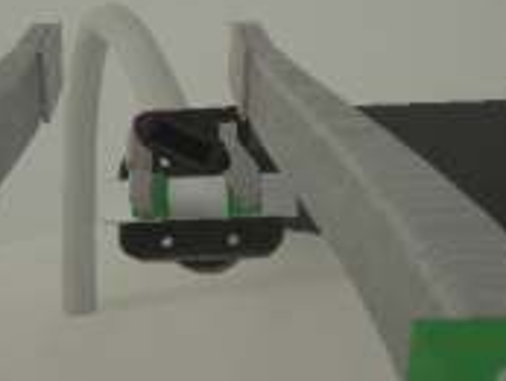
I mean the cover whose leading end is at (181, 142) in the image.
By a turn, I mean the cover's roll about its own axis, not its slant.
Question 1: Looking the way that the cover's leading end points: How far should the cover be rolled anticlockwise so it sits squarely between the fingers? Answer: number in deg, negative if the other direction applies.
-28
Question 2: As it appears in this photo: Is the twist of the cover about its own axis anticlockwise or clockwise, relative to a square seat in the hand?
clockwise
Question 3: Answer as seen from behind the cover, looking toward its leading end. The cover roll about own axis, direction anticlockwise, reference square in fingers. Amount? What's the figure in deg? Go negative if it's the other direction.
28
